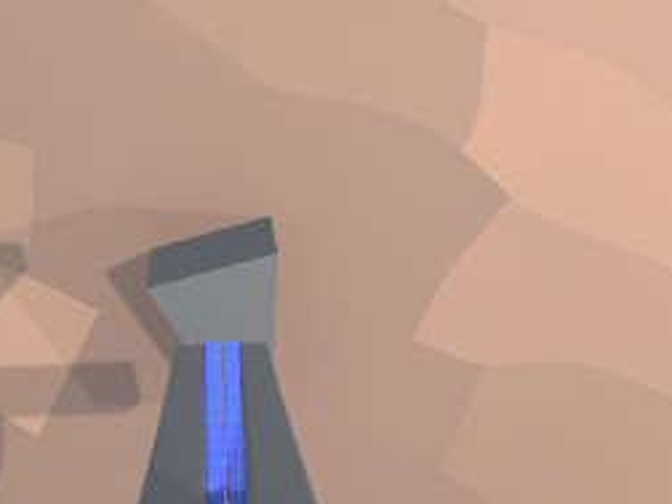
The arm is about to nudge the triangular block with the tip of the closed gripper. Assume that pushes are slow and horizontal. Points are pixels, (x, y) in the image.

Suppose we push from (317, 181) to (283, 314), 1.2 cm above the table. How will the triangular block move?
It slides along with almost no turn.
